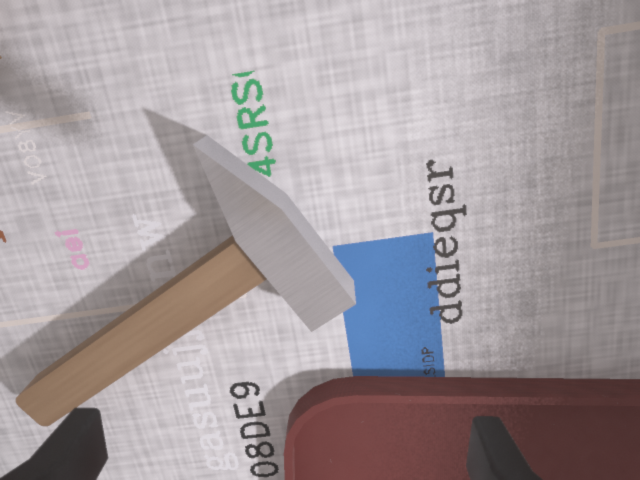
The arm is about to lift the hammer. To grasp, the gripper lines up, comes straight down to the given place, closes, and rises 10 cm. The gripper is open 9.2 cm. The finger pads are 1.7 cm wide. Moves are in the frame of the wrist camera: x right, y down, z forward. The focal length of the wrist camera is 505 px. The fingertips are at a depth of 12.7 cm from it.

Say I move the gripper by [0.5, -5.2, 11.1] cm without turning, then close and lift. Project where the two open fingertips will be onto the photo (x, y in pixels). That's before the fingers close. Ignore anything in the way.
[214, 233] and [409, 236]

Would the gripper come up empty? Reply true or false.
false
